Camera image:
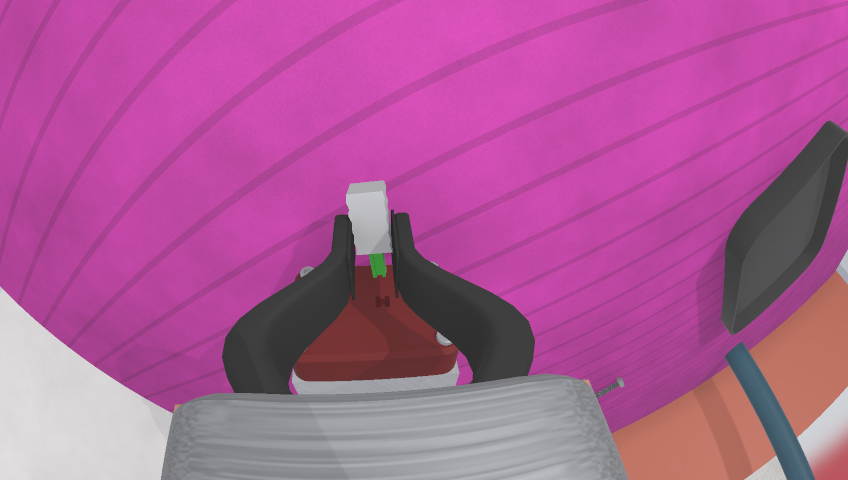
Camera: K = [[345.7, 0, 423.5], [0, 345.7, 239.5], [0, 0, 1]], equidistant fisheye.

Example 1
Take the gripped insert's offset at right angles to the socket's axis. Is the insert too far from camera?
Yes

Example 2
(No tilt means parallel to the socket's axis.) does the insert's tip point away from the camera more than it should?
no

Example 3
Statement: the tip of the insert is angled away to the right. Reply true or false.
true
